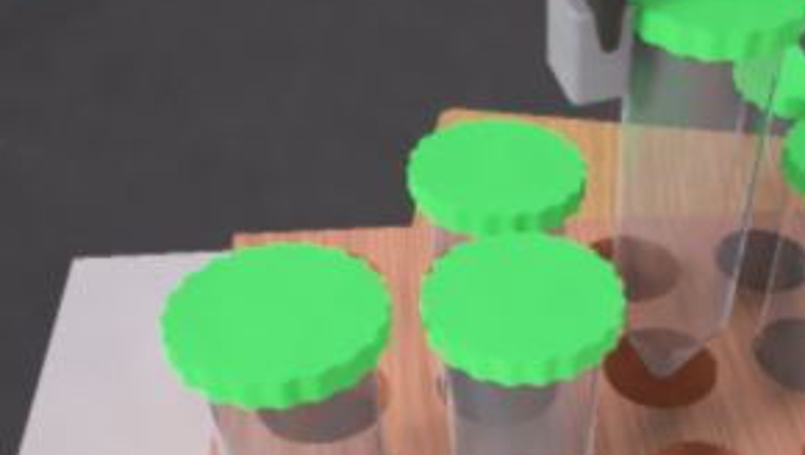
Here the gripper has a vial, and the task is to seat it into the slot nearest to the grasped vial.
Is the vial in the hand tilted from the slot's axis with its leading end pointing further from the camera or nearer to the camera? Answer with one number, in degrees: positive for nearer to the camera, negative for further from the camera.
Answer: -9

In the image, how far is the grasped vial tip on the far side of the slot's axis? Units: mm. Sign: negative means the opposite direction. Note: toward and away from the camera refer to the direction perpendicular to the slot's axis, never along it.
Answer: 0

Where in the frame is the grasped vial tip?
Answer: (661, 365)

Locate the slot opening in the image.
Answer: (660, 366)

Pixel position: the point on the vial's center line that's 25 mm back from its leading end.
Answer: (670, 300)

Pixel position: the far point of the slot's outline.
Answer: (666, 328)

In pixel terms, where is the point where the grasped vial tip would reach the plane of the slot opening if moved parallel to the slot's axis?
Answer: (661, 368)
